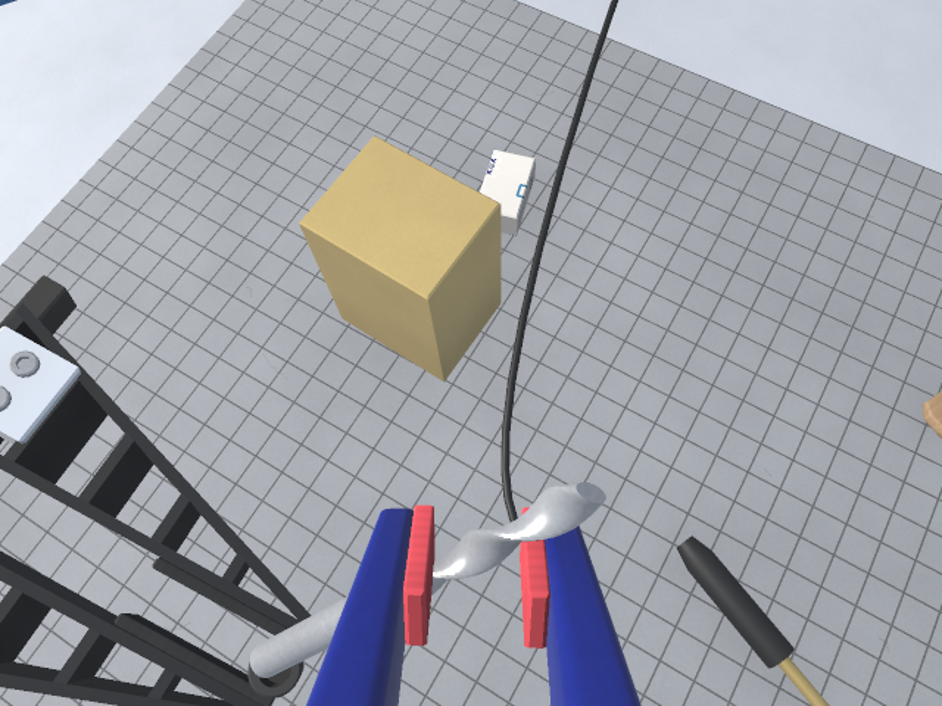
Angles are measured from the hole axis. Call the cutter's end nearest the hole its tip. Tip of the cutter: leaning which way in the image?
Left

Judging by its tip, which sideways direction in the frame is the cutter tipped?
Left

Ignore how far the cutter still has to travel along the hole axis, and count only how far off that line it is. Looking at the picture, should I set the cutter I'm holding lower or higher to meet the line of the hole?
lower

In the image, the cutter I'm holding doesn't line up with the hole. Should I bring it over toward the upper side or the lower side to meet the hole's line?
lower

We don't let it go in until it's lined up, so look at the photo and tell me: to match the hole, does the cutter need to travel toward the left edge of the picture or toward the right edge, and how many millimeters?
Toward the right edge, 1 mm

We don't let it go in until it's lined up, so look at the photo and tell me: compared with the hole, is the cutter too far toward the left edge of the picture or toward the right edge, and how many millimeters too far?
Toward the left edge, 1 mm

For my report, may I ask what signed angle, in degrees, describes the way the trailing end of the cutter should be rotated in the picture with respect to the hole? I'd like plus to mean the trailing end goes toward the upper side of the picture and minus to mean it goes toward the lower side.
-15°

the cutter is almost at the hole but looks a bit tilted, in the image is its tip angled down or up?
its tip is angled down.

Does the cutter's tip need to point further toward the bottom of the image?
No
